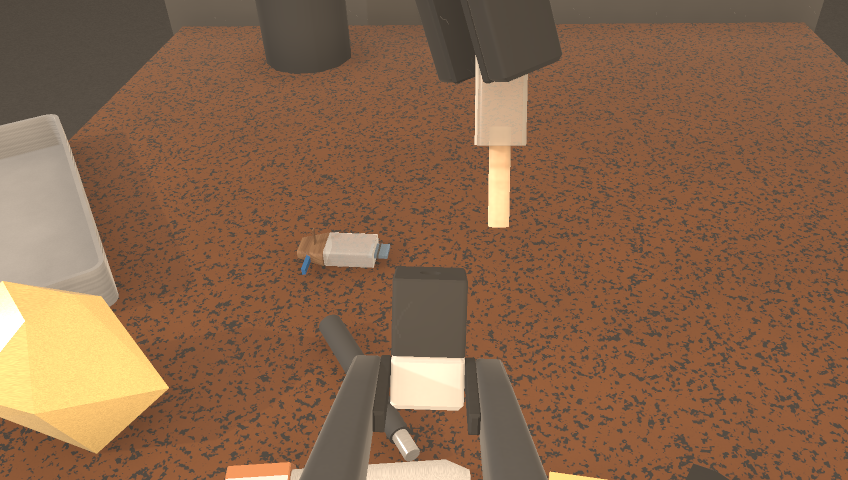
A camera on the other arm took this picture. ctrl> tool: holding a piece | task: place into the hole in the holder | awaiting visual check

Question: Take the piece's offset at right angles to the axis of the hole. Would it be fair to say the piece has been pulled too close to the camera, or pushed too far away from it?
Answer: pulled
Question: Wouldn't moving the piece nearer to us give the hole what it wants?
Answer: No
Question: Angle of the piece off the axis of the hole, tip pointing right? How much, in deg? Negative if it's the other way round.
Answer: 1
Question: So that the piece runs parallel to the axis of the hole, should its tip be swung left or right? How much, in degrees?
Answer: Left, 1°
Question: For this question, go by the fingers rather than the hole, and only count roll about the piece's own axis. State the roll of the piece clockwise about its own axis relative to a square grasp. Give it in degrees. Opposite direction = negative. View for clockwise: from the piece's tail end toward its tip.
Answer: 24
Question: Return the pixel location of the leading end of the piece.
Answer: (498, 226)
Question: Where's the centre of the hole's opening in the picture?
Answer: (430, 272)
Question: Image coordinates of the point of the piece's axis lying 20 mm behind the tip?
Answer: (500, 106)
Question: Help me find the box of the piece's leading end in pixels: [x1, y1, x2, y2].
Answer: [487, 225, 509, 227]
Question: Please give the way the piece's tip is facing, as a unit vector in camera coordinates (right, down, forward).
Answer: [0.00, 0.99, 0.15]
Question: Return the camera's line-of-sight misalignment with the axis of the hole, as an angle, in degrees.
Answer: 78°
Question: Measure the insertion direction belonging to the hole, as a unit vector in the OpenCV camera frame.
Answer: [-0.03, 0.99, 0.15]
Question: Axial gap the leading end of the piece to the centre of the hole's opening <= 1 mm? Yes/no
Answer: No
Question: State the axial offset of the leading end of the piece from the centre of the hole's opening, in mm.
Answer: 11 mm
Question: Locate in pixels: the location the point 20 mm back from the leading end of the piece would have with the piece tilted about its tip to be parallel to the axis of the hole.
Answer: (503, 106)
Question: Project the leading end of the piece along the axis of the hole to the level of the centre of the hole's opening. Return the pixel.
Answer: (495, 290)
